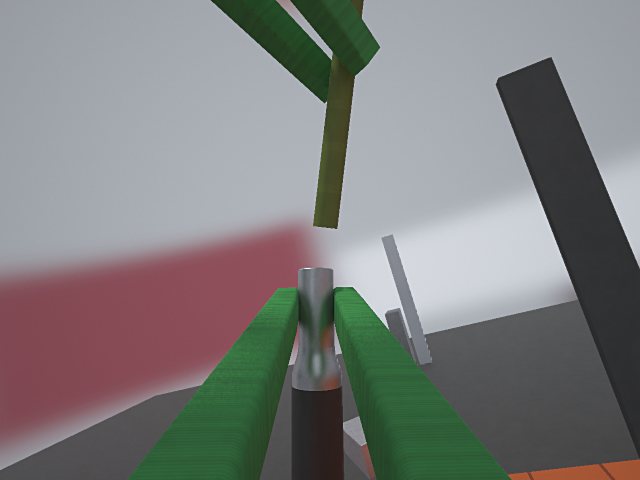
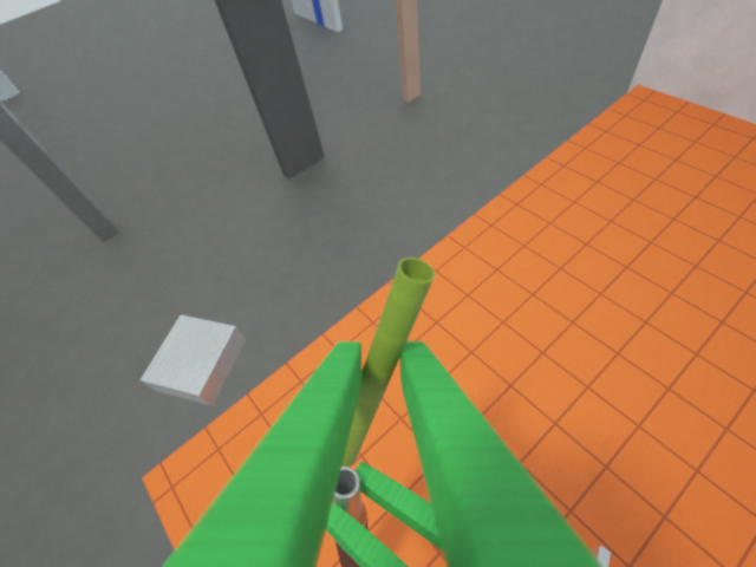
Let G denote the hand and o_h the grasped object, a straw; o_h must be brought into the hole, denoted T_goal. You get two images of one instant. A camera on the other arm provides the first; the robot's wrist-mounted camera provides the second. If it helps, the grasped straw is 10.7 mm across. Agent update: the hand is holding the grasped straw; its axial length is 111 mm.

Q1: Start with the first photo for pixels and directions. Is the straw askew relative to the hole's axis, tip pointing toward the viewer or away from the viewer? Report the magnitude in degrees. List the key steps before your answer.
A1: Tip at (325, 227)
50 mm back along its center line: (338, 111)
If it were straight, that would be at (323, 120)
The difference has a component of 11.9 px toward the viewer
At about 1.19 px/mm, that's 11.9 / 1.19 = 10.0 mm
Its back end leans asin(10.0 / 50) = 12° that way, so its tip points away from the viewer
Answer: 12 degrees away

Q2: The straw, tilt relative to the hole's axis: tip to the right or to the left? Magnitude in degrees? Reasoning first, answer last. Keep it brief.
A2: Tip at (325, 227)
50 mm back along its center line: (338, 111)
If it were straight, that would be at (323, 120)
The difference has a component of 14.3 px to the right
At about 2.26 px/mm, that's 14.3 / 2.26 = 6.3 mm
Its back end leans asin(6.3 / 50) = 7° that way, so its tip points to the left
Answer: 7 degrees left
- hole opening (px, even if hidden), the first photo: (315, 269)
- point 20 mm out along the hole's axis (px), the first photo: (315, 222)
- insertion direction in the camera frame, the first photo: [0.01, 0.98, -0.18]
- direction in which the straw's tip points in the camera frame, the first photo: [-0.11, 0.99, 0.03]
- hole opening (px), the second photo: (343, 481)
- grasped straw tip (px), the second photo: (345, 455)
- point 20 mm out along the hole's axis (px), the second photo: (341, 462)
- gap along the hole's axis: 18.1 mm
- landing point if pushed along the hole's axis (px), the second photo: (347, 473)
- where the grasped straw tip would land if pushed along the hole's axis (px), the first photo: (325, 269)
